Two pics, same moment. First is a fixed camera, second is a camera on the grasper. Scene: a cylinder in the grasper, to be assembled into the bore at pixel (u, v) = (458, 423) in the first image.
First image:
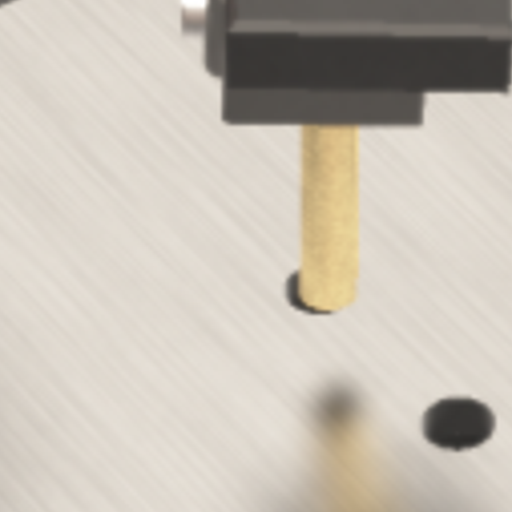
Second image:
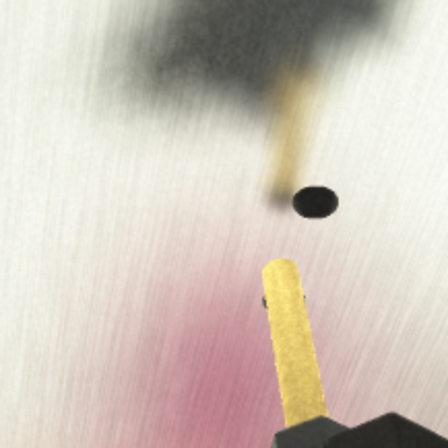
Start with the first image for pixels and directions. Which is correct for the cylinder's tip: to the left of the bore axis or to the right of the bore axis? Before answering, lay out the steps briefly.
Leading end at (329, 293), bore at (458, 423)
Gap along the axis ≈ 5.9 mm
Pushed straight in, it lands at (332, 349)
Its miss has a component of 120.9 px to the left
Scale that way ≈ 13.31 px/mm
Offset = 120.9 / 13.31 = 9.1 mm
Answer: Left
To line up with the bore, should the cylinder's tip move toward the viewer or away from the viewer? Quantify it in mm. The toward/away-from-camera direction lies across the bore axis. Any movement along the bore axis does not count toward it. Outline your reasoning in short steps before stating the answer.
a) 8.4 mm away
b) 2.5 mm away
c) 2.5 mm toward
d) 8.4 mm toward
The first image: leading end at (329, 293), bore at (458, 423)
The second image: leading end at (280, 272), bore at (284, 300)
Let g be the gap along the axis, d the offset away from the first image's camera, and s the offset to the right in the first image
s ≈ -9.1 mm
In the first image it looks 10.1 mm out along the axis: 0.71 g + 0.71 d + 0.01 s = 10.1
In the second image it looks -3.2 mm out along the axis: 0.78 g - 0.45 d + 0.44 s = -3.2
Solving: g = 5.9 mm, d = 8.4 mm
Answer: d
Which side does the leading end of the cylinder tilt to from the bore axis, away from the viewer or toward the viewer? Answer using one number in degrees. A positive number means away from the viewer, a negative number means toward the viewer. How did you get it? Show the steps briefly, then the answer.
If it were straight, the cylinder would be seen about 46° from end-on
It's seen about 55° from end-on
Its rear end leans 55 - 46 = 9° away from the viewer, so its leading end points toward the viewer
Answer: -9
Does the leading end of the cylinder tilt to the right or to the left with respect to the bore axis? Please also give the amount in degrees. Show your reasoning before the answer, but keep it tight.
Leading end at (329, 293)
10 mm back along its center line: (329, 182)
If it were straight, that would be at (322, 195)
The difference has a component of 7.3 px to the right
At about 13.49 px/mm, that's 7.3 / 13.49 = 0.5 mm
Its rear end leans asin(0.5 / 10) = 3° that way, so its leading end points to the left
Answer: Left, 3°
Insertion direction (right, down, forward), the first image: [0.05, 0.79, 0.62]
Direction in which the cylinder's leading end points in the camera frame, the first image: [0.00, 0.87, 0.49]
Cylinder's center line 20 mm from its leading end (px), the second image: (307, 422)
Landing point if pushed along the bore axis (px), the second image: (280, 233)
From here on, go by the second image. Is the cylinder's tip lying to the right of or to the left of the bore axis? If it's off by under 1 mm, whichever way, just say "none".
none
